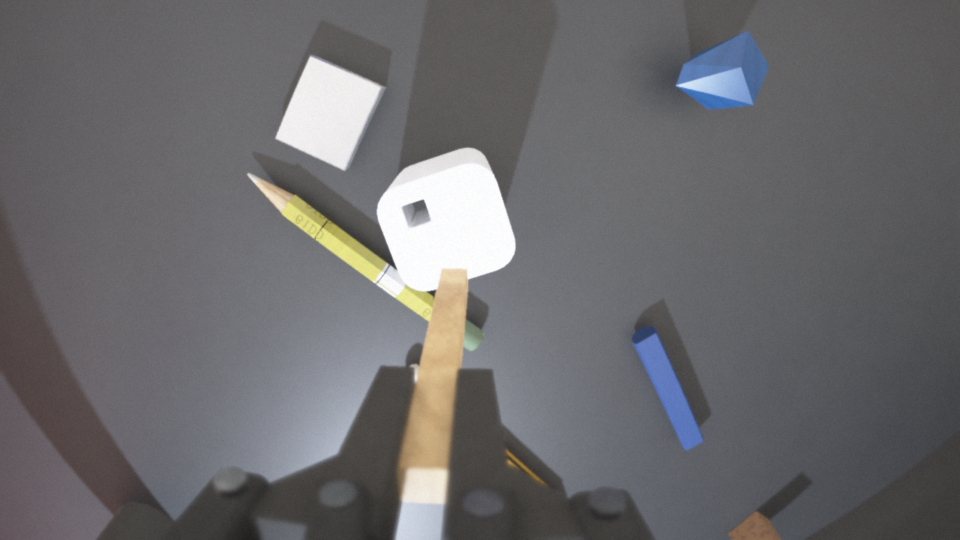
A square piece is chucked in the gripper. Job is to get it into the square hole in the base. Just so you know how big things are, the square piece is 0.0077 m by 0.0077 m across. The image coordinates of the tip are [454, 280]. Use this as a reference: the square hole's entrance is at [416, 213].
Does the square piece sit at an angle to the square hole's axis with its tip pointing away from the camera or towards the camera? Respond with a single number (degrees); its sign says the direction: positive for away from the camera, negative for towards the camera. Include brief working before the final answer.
Tip at [454, 280]
50 mm back along its center line: [439, 378]
If it were straight, that would be at [452, 371]
The difference has a component of 9.7 px away from the camera
At about 4.27 px/mm, that's 9.7 / 4.27 = 2.3 mm
Its back end leans asin(2.3 / 50) = 3° that way, so its tip points towards the camera
So: -3

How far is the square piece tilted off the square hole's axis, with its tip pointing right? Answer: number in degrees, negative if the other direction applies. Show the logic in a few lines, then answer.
Tip at [454, 280]
50 mm back along its center line: [439, 378]
If it were straight, that would be at [452, 371]
The difference has a component of 11.6 px left
At about 5.05 px/mm, that's 11.6 / 5.05 = 2.3 mm
Its back end leans asin(2.3 / 50) = 3° that way, so its tip points right
So: +3

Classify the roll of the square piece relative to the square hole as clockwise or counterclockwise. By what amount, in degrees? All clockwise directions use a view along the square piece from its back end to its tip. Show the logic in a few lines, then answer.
Across its tip, its midline runs from [441, 280] to [467, 280]
Matched to the square hole, that would run from [442, 284] to [467, 276]
So it's rolled about 18° clockwise
So: 18° clockwise

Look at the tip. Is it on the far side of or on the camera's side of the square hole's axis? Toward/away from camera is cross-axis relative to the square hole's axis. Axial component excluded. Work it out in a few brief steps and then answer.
Tip at [454, 280], square hole at [416, 213]
Gap along the axis ≈ 20.8 mm
Pushed straight in, it lands at [455, 257]
Its miss has a component of 37.2 px away from the camera
Scale that way ≈ 2.97 px/mm
Offset = 37.2 / 2.97 = 12.5 mm
So: Far side

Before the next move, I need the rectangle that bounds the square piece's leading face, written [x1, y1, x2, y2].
[441, 267, 467, 292]

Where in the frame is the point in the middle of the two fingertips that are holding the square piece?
[436, 395]

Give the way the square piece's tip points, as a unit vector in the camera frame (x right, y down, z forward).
[0.02, -0.36, 0.93]
